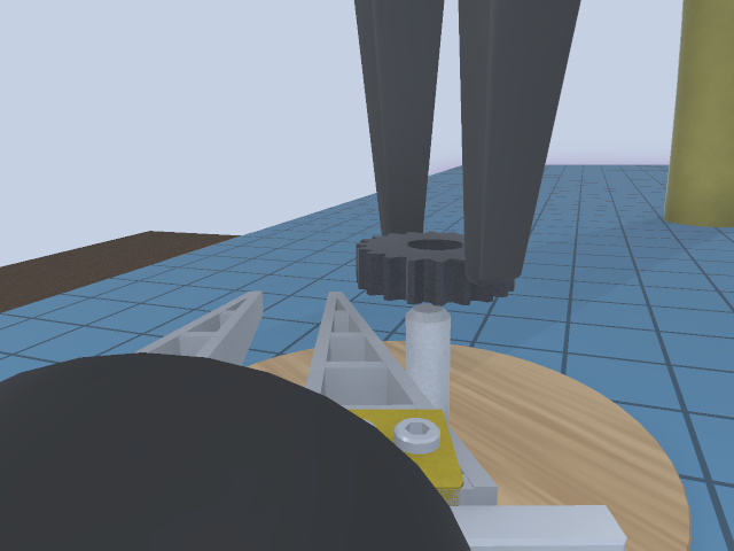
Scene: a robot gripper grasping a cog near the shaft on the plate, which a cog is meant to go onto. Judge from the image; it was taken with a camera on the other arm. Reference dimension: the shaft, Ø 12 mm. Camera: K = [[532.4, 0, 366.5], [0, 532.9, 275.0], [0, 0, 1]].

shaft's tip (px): x=428, y=308
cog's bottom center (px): x=434, y=282
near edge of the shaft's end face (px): x=427, y=313
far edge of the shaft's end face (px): x=428, y=303
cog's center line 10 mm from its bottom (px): x=435, y=245
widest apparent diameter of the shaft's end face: 30 px
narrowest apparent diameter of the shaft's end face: 10 px
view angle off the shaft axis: 71°
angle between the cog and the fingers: 0°
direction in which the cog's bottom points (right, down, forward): [0.01, 0.97, 0.24]
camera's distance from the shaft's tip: 14.3 cm
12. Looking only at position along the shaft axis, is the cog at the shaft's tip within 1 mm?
no
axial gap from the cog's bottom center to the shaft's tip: 6.8 mm
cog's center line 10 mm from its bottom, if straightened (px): x=434, y=245
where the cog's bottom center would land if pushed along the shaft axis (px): x=434, y=307
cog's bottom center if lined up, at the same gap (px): x=428, y=283
